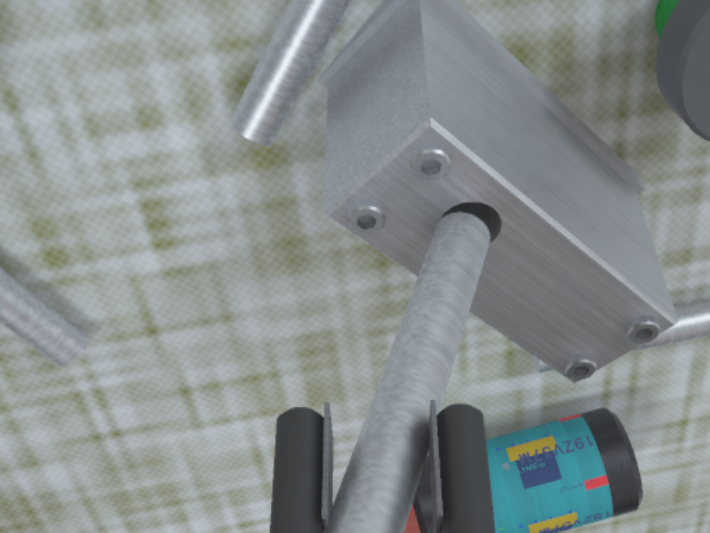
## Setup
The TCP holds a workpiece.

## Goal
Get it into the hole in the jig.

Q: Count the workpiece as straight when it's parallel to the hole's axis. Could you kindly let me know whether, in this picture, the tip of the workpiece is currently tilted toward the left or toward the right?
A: The tip is tilted toward the right.

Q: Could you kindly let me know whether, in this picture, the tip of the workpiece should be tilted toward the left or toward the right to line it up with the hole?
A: The tip should be tilted toward the left.

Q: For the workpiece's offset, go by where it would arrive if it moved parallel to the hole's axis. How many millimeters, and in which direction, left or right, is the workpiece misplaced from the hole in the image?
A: 1.4 mm, left

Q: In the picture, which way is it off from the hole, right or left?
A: left

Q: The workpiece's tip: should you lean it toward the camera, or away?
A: toward
